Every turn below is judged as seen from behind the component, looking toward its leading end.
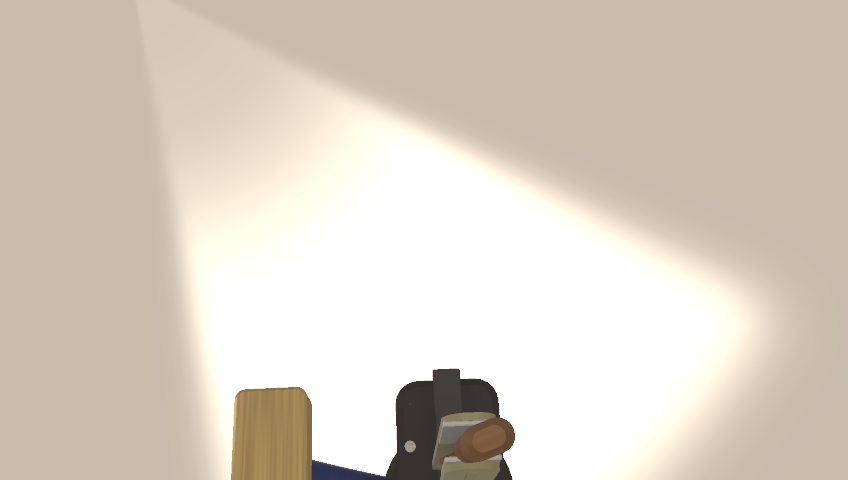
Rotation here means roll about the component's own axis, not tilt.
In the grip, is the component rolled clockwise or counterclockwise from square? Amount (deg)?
19° clockwise
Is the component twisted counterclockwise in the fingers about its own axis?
no
